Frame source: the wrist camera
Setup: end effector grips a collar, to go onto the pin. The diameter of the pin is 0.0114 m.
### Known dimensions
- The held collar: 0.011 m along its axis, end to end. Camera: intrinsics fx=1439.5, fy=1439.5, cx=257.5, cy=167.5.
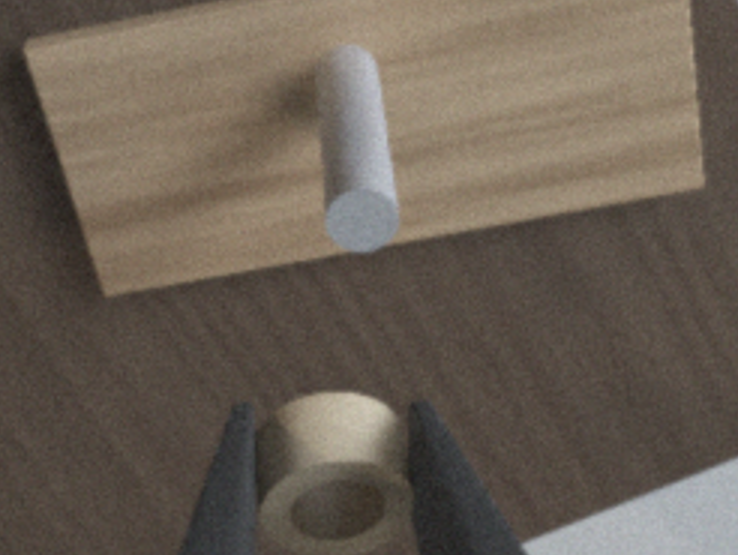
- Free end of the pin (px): (362, 220)
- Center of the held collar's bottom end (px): (327, 441)
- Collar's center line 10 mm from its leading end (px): (337, 504)
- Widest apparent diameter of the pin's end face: 74 px
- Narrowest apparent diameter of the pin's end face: 62 px
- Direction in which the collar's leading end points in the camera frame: [-0.08, -0.64, 0.77]
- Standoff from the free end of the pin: 46 mm
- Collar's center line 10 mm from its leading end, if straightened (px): (330, 494)
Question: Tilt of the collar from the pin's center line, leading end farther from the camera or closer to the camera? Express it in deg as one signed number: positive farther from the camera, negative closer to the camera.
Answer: -11
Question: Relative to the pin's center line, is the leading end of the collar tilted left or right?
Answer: Left
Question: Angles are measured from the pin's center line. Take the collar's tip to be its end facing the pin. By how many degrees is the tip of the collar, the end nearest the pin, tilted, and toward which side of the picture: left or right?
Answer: 4° to the left
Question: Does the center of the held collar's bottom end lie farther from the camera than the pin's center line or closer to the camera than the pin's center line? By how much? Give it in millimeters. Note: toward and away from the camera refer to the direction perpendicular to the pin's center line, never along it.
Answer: Farther, 5 mm
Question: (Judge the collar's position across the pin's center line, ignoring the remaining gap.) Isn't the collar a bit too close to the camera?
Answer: No
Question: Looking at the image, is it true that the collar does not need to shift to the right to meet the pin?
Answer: No
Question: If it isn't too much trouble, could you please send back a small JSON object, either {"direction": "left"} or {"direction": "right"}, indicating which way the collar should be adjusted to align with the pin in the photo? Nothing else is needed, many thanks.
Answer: {"direction": "right"}
